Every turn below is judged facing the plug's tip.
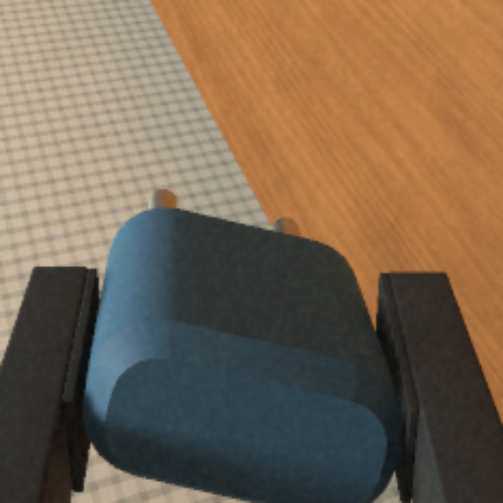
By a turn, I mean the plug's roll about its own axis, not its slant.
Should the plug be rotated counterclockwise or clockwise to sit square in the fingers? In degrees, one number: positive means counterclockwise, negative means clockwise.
-15

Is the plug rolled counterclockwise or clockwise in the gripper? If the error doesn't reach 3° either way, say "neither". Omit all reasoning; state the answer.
Counterclockwise
